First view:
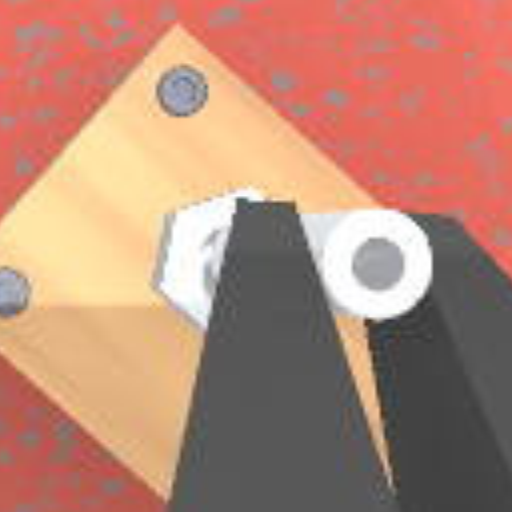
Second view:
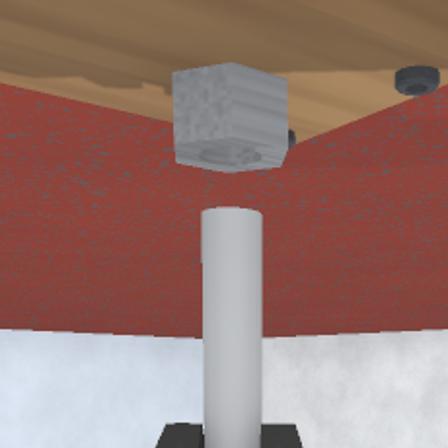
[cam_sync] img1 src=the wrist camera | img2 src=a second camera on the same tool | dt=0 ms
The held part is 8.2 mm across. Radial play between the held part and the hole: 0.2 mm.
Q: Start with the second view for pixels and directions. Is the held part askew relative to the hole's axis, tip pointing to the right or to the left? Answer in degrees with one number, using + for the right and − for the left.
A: 1
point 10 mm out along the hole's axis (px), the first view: (254, 265)

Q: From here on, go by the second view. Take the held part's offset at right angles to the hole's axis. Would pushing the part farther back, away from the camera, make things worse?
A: Yes

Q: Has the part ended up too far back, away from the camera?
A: Yes
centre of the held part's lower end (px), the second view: (231, 213)
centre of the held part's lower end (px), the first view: (249, 258)
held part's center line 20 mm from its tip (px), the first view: (295, 260)
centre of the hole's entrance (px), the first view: (235, 264)
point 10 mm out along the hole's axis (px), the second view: (231, 233)
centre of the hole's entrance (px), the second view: (230, 156)
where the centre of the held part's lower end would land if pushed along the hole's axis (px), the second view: (230, 157)
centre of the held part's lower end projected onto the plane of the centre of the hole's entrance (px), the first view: (236, 257)
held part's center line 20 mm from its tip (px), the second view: (232, 361)
